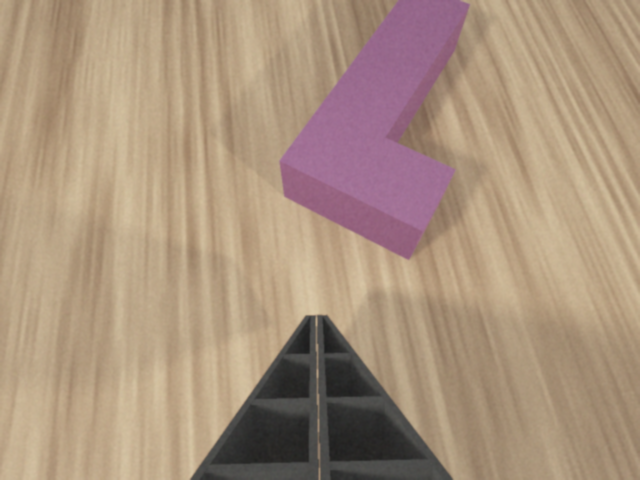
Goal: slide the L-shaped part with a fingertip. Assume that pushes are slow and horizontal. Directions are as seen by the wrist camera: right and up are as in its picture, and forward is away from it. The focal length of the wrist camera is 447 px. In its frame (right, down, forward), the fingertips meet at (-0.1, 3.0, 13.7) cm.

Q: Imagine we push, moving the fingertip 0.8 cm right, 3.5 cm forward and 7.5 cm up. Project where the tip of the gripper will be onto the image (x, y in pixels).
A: (338, 123)

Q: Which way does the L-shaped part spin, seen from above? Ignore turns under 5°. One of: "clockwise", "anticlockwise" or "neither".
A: clockwise

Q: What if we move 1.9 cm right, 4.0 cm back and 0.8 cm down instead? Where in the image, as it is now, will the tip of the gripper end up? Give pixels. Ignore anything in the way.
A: (402, 417)
